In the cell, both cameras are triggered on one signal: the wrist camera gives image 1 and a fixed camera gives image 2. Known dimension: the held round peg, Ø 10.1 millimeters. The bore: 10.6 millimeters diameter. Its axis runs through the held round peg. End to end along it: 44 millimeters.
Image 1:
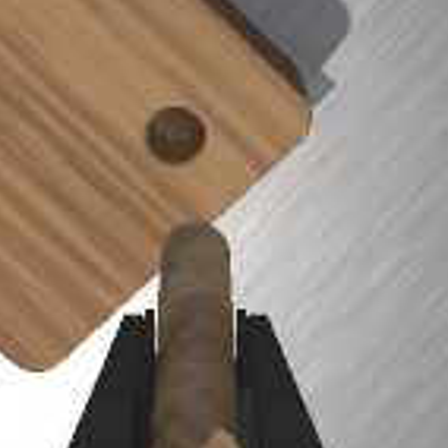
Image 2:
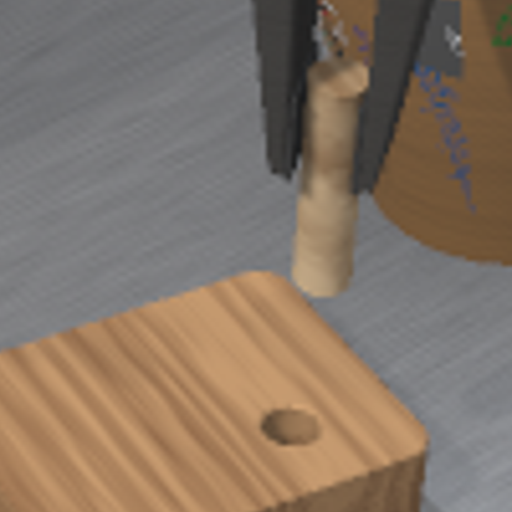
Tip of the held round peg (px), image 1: (195, 252)
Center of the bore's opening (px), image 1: (175, 136)
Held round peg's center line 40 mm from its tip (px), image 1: (195, 437)
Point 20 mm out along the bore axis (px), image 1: (173, 182)
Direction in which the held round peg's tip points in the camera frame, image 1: [0.00, -0.30, 0.95]
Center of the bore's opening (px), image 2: (291, 424)
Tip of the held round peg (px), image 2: (322, 276)
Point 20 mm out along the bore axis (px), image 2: (300, 337)
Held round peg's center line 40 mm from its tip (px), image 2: (337, 94)
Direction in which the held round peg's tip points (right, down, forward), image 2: [-0.04, 0.74, 0.68]
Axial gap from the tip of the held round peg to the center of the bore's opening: 37.1 mm
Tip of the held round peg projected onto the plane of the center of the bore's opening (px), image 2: (305, 441)
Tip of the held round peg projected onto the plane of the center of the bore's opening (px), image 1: (195, 155)
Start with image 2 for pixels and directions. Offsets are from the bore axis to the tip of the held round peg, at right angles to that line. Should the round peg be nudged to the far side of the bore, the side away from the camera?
Yes
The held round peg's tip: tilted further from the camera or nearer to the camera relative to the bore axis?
Further
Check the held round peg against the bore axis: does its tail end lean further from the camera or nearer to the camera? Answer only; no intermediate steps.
Nearer
